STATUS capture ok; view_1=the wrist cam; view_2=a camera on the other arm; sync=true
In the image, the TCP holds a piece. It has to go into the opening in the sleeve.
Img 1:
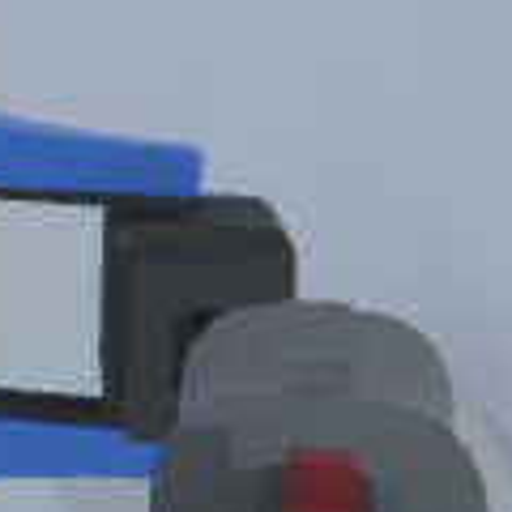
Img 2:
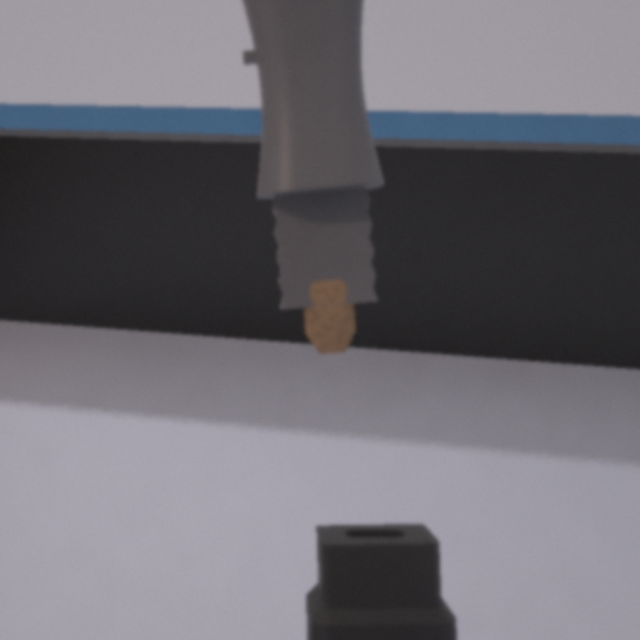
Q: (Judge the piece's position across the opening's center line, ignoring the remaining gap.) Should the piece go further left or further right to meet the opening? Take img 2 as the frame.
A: right
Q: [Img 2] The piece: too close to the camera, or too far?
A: Too far
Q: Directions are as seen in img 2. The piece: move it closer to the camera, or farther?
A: Closer
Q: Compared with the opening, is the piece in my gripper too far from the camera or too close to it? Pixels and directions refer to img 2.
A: It's too far from the camera.
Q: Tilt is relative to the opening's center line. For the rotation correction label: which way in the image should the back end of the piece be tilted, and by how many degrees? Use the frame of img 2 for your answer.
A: Right, 3°
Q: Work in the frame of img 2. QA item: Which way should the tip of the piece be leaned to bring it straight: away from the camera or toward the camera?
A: The tip should be leaned 7° toward the camera.
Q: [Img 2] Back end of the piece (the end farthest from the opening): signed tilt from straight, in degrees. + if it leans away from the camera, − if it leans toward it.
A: -7°
